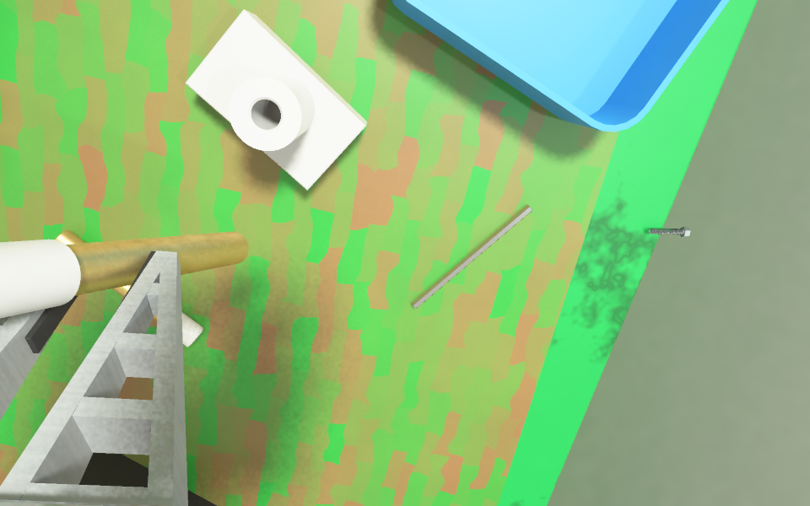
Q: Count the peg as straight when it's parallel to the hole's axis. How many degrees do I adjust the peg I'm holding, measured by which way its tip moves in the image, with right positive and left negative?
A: -14°
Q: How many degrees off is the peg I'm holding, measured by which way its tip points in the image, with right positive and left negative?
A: 14°
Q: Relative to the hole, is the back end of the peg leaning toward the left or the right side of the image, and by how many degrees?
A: Toward the left side, 14 degrees
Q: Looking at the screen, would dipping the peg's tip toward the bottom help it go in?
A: No
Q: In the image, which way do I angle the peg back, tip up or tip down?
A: Tip up
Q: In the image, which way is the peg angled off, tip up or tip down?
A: Tip down
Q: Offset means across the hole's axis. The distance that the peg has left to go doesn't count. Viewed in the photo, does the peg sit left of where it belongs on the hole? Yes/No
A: Yes
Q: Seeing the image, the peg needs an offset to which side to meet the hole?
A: The right
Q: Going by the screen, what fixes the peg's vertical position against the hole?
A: Bring it higher
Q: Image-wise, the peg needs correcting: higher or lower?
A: Higher
